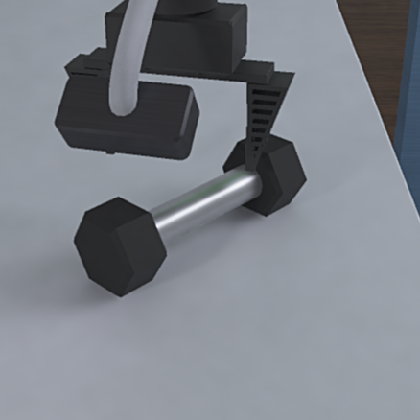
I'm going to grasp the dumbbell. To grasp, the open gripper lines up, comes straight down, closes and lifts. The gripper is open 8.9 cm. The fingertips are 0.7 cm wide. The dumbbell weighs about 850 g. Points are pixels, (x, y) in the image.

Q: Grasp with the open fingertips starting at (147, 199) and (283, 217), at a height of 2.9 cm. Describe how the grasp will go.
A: It slips out of the fingers as they lift.
